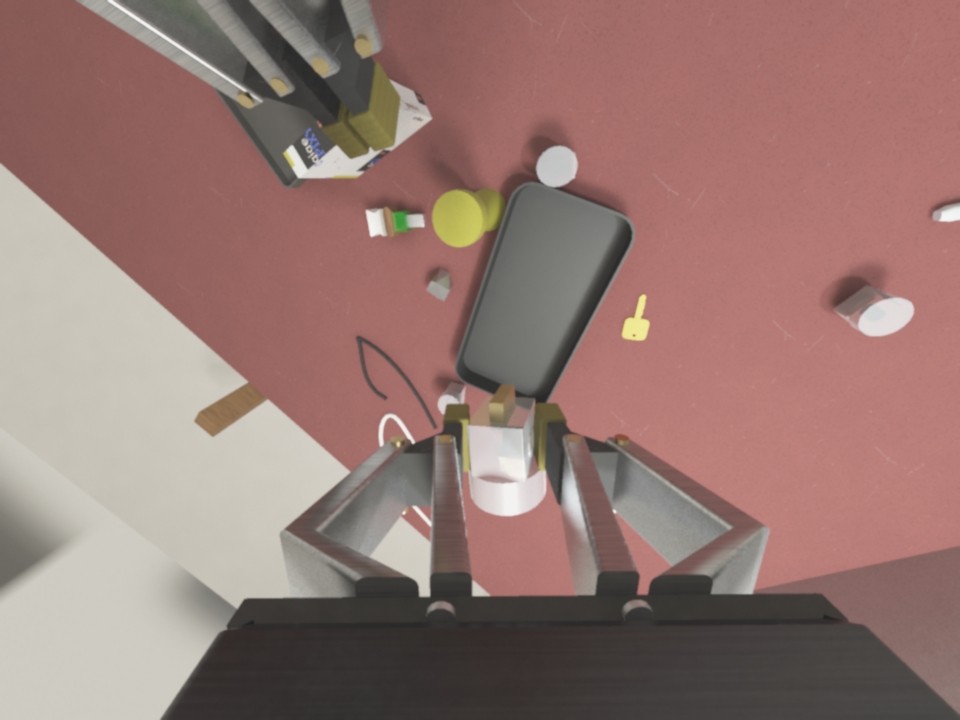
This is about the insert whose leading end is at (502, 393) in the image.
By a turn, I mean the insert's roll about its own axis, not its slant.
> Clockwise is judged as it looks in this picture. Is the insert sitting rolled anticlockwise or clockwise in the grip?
clockwise
